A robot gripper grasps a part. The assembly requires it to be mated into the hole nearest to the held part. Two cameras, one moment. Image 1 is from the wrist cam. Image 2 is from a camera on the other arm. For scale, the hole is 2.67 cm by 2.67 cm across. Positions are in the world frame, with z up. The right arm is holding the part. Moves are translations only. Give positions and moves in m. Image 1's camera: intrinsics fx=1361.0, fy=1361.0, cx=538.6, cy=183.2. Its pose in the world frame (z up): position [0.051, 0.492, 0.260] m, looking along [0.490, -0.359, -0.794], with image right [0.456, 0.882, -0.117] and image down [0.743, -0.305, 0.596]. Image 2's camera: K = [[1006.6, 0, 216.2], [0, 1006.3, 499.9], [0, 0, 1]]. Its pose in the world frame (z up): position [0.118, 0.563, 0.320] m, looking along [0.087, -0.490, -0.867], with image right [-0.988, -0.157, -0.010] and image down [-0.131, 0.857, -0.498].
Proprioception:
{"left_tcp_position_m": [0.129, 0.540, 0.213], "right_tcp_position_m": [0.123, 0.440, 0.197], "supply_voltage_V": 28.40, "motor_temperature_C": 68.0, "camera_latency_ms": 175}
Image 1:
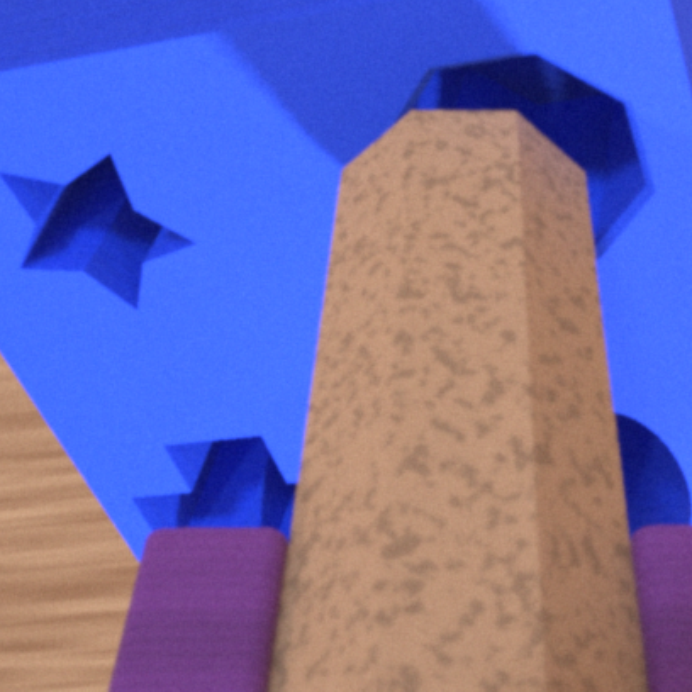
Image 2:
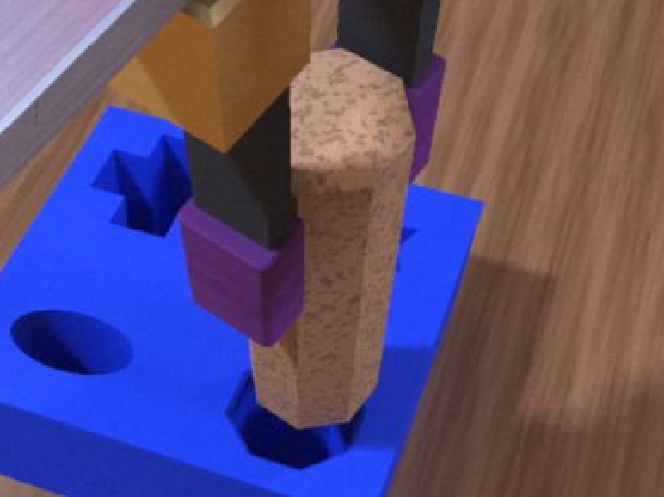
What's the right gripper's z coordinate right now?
0.197

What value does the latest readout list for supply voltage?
28.40 V

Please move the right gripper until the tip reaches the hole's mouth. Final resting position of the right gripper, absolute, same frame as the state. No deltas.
[0.126, 0.444, 0.188]
